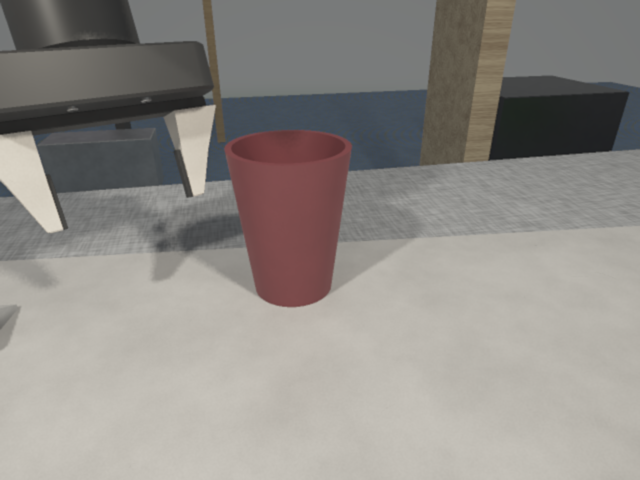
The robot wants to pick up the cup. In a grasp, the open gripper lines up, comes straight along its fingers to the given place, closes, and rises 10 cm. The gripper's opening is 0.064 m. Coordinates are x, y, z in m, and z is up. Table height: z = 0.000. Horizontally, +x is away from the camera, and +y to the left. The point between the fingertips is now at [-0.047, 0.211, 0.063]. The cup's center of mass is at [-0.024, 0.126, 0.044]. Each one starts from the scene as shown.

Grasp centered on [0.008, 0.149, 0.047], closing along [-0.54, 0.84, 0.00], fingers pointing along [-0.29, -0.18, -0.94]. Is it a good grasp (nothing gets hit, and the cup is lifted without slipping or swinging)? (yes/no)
no

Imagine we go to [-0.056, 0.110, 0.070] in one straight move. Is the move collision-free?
No.

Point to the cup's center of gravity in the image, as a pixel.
[291, 223]
